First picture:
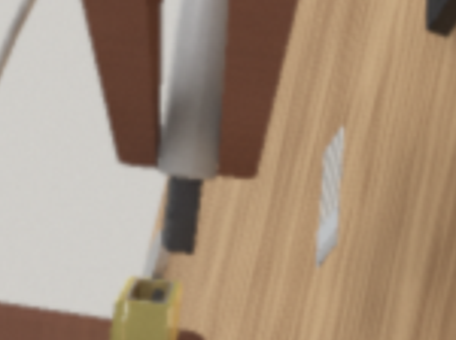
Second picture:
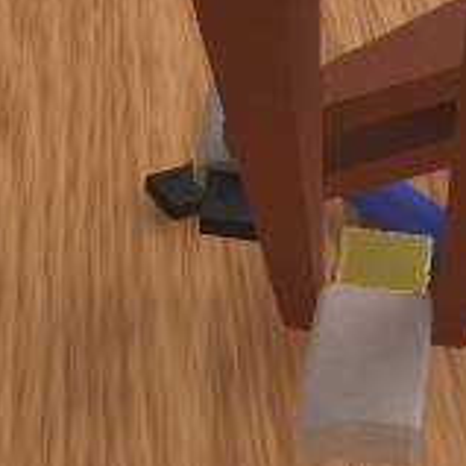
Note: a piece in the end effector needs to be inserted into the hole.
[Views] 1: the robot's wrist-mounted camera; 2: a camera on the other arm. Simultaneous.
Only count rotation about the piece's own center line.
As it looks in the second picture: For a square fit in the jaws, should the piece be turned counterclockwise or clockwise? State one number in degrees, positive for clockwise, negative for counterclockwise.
-9.3
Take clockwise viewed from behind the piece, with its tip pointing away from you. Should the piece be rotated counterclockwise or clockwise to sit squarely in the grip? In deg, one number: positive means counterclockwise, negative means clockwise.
-9.3
